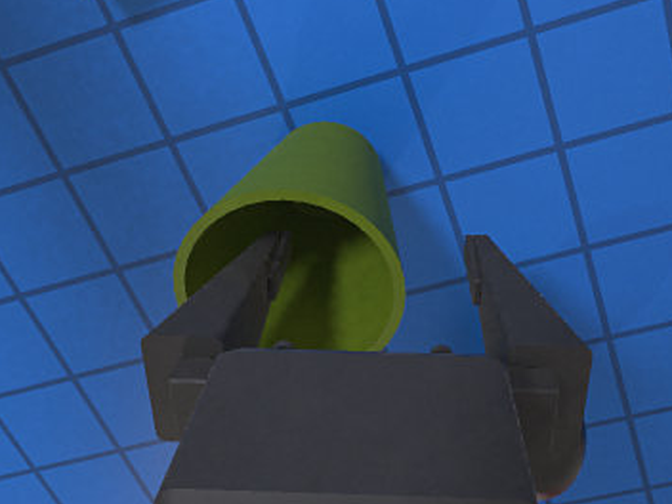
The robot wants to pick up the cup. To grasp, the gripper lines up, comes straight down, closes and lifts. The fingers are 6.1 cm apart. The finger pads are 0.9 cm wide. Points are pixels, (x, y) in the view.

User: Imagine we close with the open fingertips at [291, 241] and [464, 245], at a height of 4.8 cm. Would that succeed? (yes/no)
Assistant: yes
